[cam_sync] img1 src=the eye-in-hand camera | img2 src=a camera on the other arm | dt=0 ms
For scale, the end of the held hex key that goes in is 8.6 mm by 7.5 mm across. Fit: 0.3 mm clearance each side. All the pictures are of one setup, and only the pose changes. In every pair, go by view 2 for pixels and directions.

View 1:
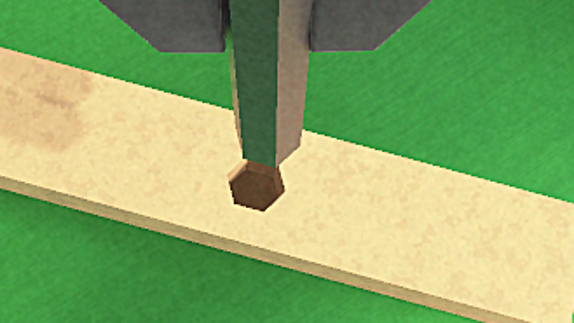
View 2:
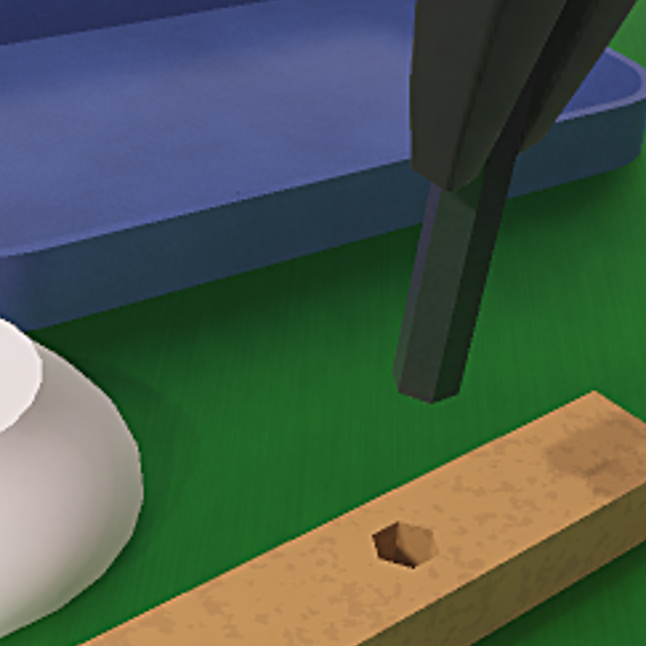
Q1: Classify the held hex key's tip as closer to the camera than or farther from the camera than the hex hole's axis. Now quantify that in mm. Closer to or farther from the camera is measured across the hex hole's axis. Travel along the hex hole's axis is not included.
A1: closer, 0.3 mm
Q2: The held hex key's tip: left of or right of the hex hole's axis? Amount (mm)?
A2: right, 0.1 mm
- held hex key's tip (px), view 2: (424, 386)
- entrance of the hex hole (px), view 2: (405, 544)

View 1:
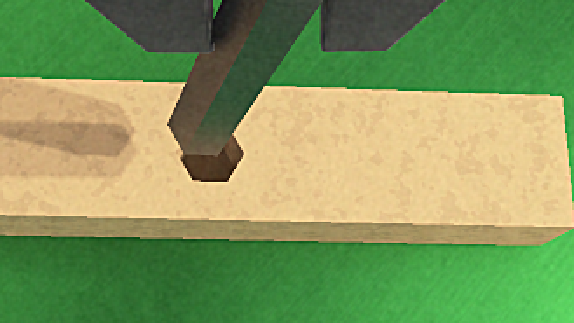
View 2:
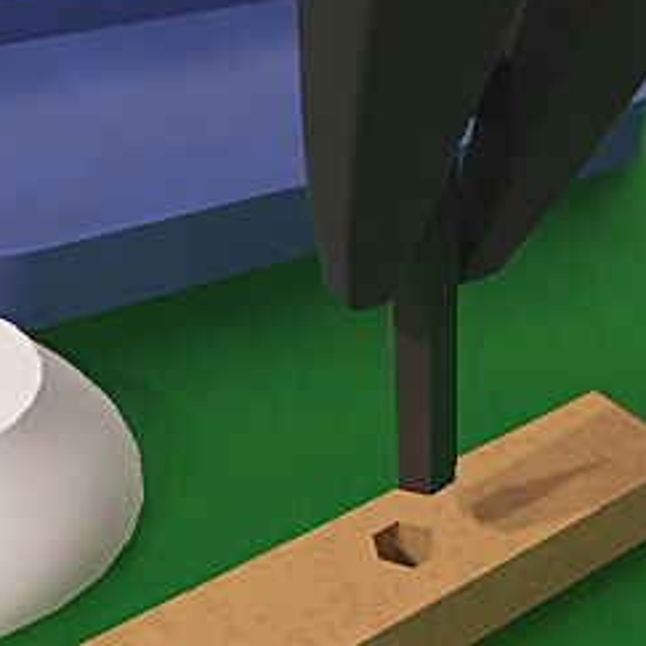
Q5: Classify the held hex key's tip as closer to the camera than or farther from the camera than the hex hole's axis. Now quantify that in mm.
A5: farther, 1.3 mm
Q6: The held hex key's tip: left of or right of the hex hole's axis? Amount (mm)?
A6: right, 1.3 mm
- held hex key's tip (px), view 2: (423, 476)
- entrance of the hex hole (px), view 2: (405, 544)

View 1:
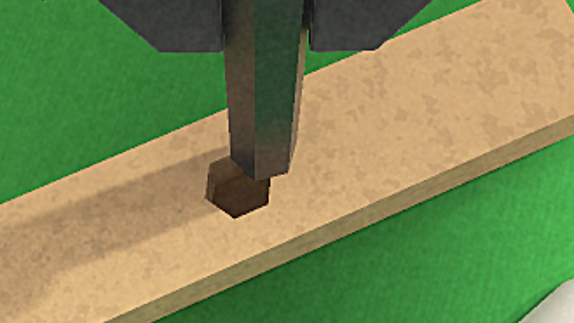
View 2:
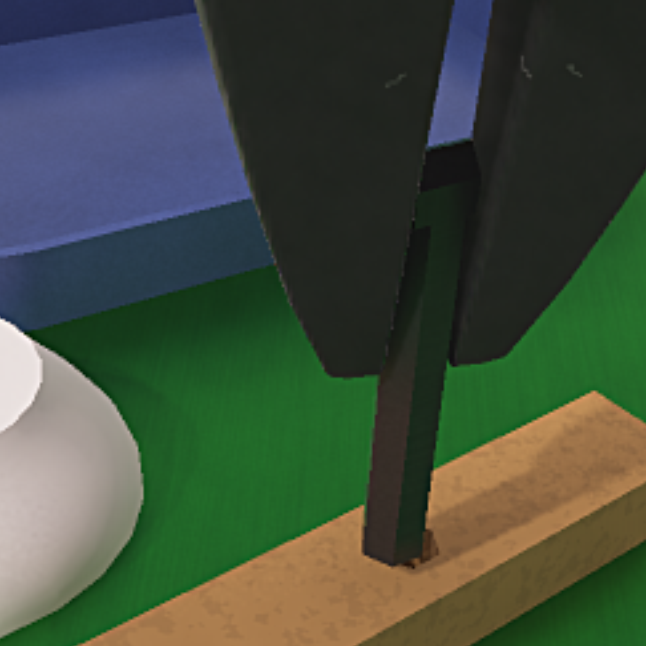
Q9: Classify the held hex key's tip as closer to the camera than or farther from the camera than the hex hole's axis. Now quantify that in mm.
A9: closer, 4.3 mm
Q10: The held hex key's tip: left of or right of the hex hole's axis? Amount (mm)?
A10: left, 1.9 mm
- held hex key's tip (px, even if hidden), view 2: (391, 546)
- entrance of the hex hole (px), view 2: (405, 544)

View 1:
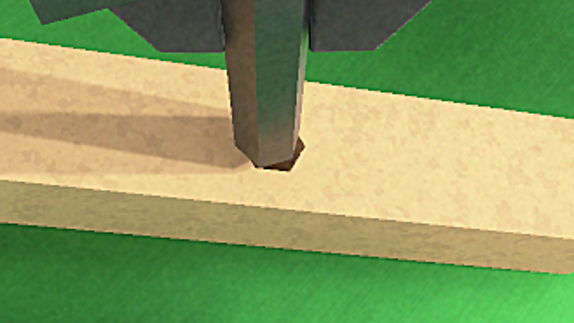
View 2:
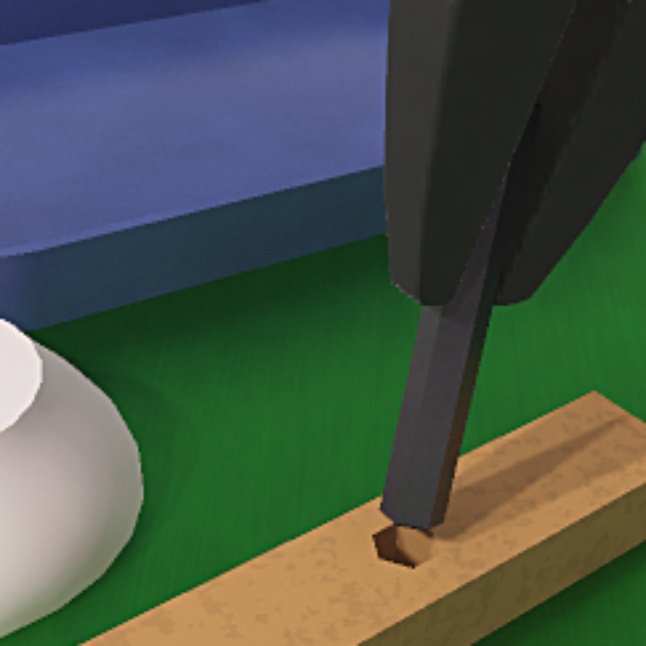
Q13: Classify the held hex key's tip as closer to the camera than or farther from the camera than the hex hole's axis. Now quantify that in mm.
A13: farther, 1.8 mm
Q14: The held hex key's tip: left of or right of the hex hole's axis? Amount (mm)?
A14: right, 0.3 mm
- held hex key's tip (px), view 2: (410, 519)
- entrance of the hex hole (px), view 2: (405, 544)

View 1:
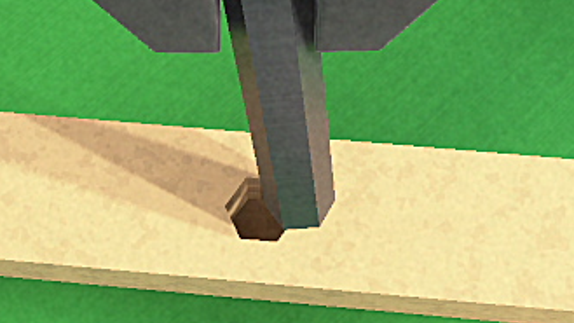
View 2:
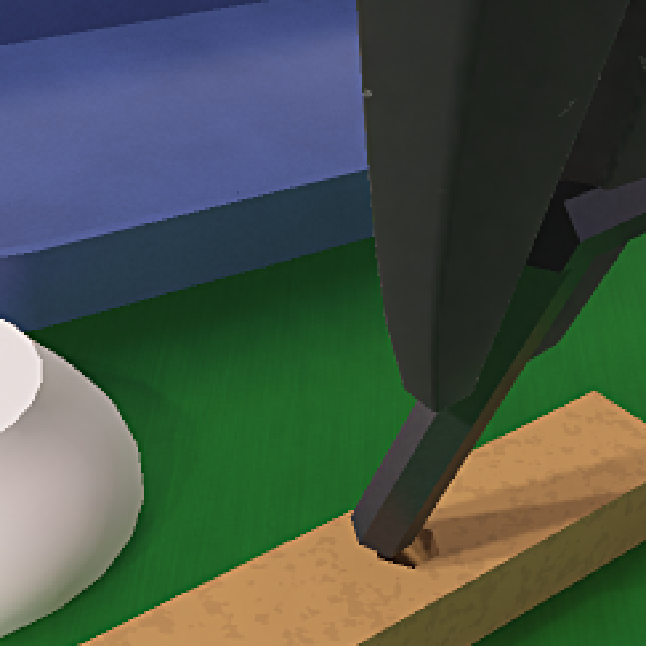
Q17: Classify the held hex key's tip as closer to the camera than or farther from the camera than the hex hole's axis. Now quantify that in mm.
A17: closer, 3.3 mm
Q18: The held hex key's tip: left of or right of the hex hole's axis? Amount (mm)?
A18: left, 3.6 mm
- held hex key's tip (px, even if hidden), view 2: (379, 533)
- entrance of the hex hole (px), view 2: (405, 544)

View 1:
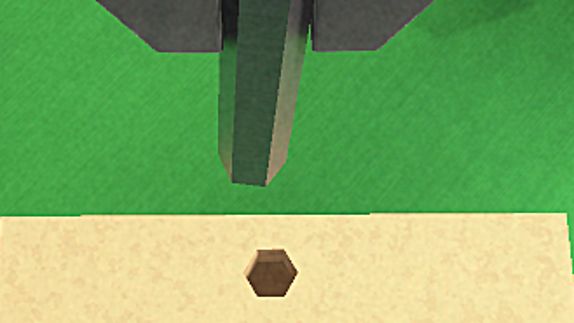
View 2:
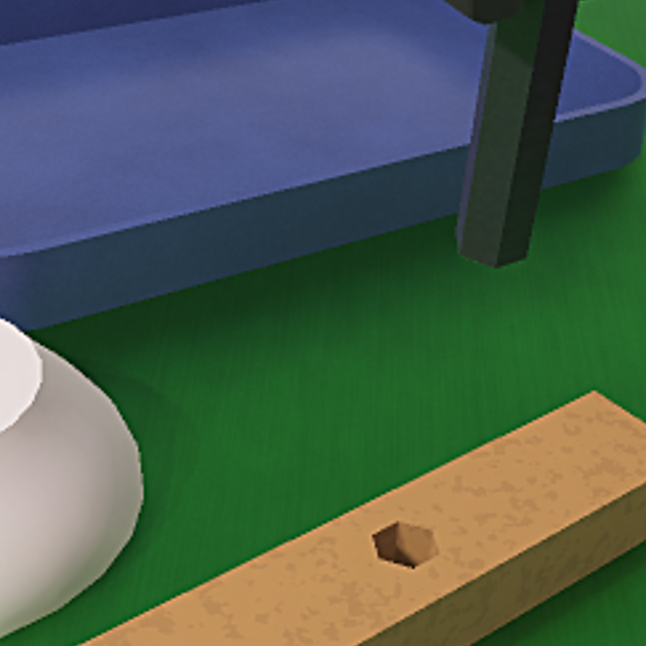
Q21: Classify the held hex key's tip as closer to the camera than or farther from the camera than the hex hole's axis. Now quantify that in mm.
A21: closer, 2.0 mm
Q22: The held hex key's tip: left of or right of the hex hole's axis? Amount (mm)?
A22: right, 5.6 mm
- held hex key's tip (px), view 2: (490, 248)
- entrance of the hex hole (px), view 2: (405, 544)
